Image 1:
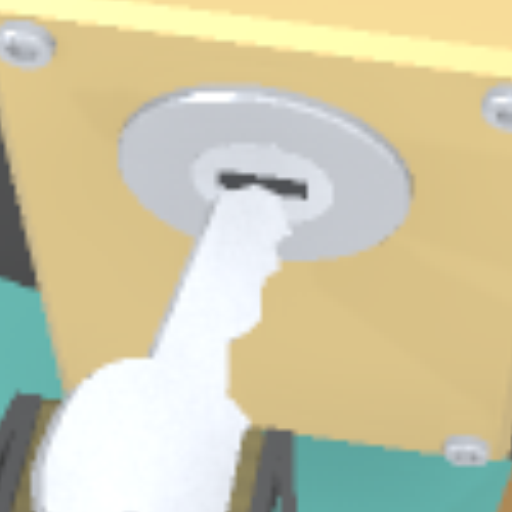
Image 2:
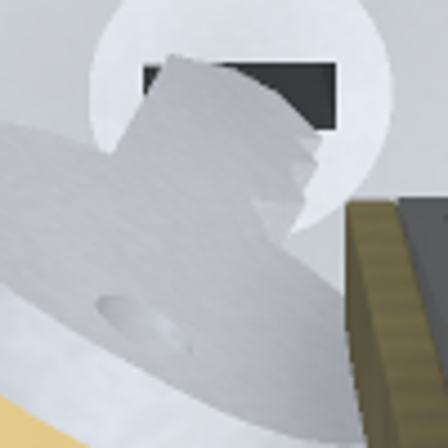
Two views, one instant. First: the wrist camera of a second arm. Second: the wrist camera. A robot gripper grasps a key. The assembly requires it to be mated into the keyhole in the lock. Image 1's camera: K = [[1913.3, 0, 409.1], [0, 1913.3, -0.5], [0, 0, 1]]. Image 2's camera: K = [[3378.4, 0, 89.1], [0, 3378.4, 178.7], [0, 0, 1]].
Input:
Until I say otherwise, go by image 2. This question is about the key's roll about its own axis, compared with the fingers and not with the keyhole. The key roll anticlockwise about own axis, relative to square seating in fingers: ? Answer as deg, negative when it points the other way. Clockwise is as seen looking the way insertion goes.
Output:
-28.5
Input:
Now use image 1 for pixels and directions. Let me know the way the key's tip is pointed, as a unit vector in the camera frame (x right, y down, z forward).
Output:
[0.28, -0.77, 0.58]
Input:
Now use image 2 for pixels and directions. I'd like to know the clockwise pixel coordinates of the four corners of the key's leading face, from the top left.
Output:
(233, 68), (280, 95), (254, 140), (207, 114)
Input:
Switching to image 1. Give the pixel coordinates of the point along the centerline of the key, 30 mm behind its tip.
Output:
(153, 466)
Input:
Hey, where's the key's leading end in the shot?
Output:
(262, 194)
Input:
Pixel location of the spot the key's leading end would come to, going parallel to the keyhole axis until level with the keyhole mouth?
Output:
(263, 185)
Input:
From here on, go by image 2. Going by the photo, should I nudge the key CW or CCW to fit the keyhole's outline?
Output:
Nudge it 28.6° CCW.
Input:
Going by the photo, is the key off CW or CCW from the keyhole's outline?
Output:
It's off 28.6° CW.
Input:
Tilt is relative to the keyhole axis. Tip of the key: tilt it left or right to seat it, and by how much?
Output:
Left by 8.8°
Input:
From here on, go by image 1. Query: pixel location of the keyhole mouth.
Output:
(262, 184)
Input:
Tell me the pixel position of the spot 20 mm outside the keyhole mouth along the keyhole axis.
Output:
(224, 363)
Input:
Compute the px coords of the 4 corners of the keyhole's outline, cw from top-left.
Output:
(216, 169), (307, 181), (307, 199), (218, 187)
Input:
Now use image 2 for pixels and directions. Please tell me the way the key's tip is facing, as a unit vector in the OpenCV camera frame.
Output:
[0.16, -0.28, 0.95]
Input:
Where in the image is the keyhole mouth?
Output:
(240, 96)
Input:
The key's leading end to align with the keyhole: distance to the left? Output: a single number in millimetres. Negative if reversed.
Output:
0.1
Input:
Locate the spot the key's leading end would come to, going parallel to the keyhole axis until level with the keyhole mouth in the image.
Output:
(243, 99)
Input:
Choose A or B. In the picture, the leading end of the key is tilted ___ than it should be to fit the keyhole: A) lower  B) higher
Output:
B
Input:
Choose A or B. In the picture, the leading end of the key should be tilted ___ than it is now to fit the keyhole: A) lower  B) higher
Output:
A
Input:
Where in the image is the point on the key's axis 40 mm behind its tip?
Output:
(110, 391)
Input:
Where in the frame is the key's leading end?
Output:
(243, 104)
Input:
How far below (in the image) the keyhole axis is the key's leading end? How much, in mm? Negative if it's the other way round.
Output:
0.1
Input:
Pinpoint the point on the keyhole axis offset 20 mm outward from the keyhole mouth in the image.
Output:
(255, 207)
